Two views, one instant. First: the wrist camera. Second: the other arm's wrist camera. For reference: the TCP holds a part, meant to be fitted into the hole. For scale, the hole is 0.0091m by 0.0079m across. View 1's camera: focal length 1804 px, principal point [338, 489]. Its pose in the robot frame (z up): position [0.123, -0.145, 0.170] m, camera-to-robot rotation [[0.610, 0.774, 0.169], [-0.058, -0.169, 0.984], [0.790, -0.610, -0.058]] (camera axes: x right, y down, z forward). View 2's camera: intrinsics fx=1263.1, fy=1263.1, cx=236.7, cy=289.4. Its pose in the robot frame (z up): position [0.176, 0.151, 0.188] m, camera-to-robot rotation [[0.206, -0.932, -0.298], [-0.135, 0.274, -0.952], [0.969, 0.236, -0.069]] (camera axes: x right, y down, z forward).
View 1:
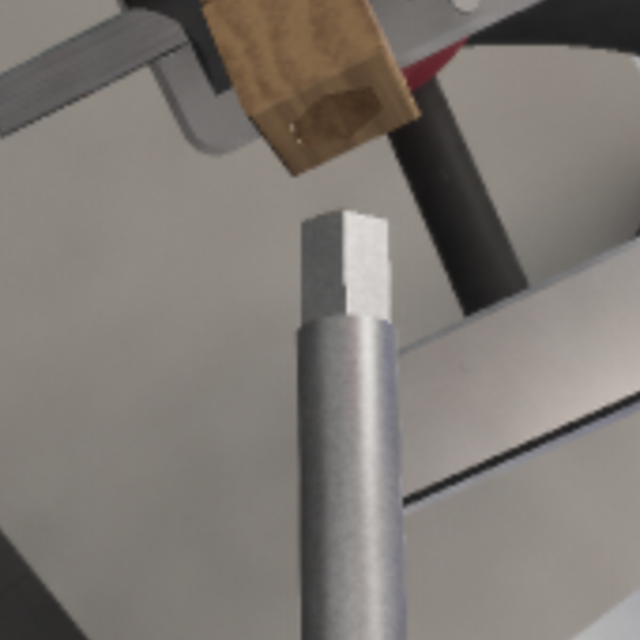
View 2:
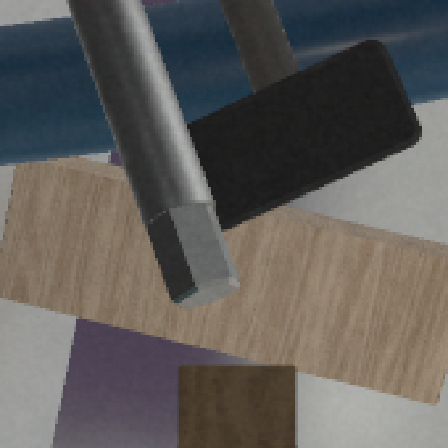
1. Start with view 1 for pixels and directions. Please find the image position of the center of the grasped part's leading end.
[343, 226]

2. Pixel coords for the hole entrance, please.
[336, 117]

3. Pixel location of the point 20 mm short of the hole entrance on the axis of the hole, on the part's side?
[420, 314]

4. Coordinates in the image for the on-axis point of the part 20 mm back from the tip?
[349, 444]

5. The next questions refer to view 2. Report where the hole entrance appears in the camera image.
[237, 373]

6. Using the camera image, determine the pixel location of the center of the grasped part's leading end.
[207, 296]

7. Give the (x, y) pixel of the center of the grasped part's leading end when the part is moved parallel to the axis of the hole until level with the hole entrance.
[207, 370]

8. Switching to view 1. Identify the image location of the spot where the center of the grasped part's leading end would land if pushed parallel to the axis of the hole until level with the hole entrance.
[309, 145]

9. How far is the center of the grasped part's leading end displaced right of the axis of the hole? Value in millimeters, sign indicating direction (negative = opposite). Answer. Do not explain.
-3.1

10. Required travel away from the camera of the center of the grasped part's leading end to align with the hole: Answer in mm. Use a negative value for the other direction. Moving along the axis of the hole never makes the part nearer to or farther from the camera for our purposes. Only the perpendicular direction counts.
-2.7

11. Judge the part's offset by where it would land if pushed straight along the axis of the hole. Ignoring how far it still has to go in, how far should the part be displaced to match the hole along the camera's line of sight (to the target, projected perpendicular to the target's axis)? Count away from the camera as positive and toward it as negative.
-2.7 mm

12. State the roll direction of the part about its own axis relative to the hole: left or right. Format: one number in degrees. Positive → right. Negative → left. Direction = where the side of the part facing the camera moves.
15

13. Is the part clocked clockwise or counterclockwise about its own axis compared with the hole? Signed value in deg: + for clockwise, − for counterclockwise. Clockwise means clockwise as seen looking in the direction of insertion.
15

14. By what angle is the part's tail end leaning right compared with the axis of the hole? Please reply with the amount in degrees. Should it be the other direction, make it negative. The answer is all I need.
-19

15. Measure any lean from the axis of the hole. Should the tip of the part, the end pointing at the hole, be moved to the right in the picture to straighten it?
No
